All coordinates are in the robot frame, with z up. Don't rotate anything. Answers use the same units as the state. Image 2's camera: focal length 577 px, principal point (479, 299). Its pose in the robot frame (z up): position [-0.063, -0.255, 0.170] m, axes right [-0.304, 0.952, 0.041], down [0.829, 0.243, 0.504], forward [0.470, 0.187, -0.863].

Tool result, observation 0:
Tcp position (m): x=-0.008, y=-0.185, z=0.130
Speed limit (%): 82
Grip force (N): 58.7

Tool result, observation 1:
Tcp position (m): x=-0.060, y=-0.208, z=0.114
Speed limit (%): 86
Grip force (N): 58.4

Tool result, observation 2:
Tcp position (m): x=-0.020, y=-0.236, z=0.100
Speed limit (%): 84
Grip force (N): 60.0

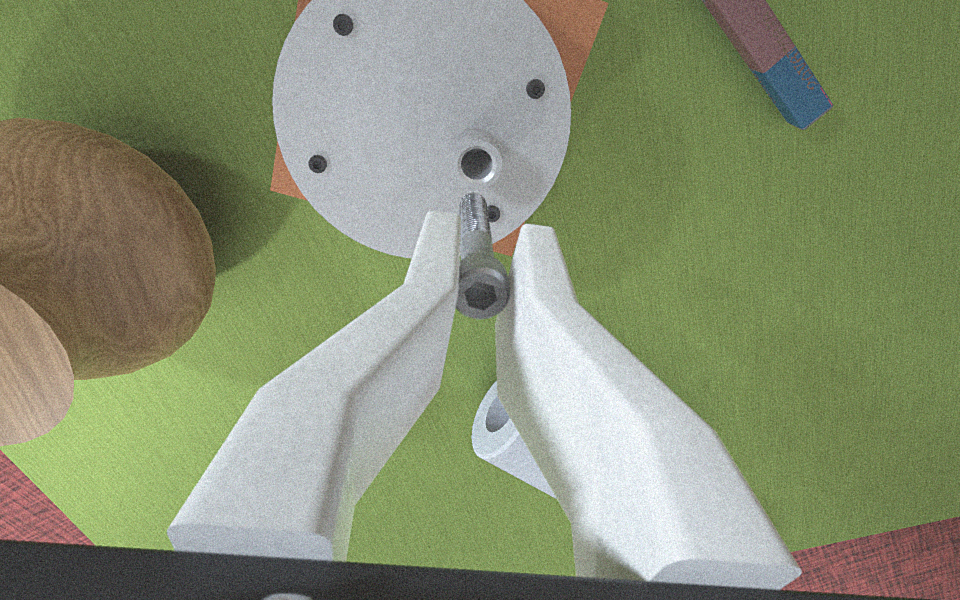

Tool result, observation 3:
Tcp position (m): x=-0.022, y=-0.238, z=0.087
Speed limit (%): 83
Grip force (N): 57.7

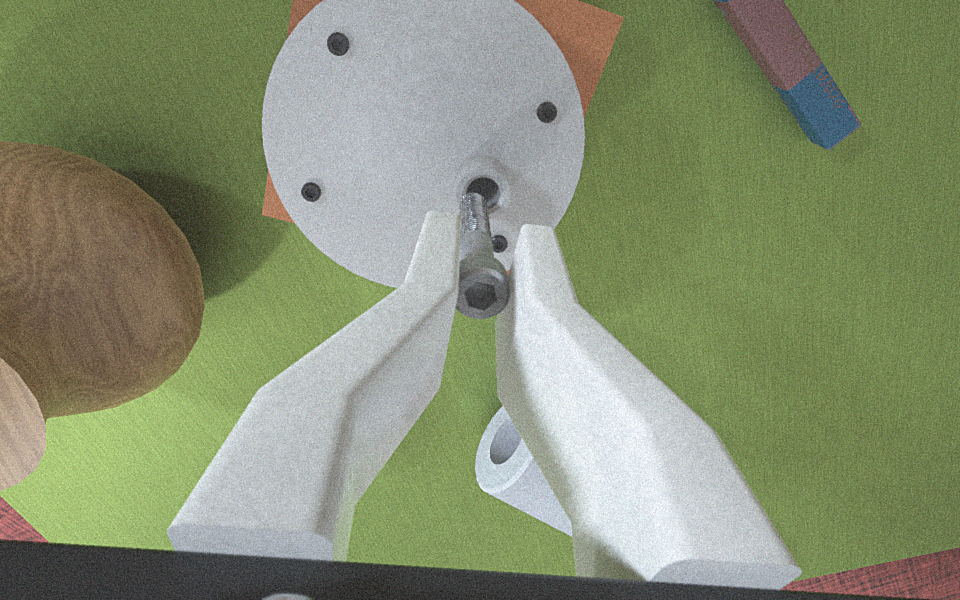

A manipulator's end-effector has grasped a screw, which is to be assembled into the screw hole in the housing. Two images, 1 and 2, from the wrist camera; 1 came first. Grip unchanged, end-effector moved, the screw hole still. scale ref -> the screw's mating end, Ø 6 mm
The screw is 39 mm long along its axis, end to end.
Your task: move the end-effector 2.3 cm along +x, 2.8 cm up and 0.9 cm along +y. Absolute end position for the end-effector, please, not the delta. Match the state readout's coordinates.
x=0.001, y=-0.229, z=0.115
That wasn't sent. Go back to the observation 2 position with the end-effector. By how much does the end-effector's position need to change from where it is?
x=0.002, y=0.002, z=0.013
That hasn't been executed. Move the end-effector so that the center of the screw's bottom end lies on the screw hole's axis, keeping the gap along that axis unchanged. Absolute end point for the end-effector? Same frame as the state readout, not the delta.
x=-0.024, y=-0.236, z=0.087
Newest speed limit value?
83%
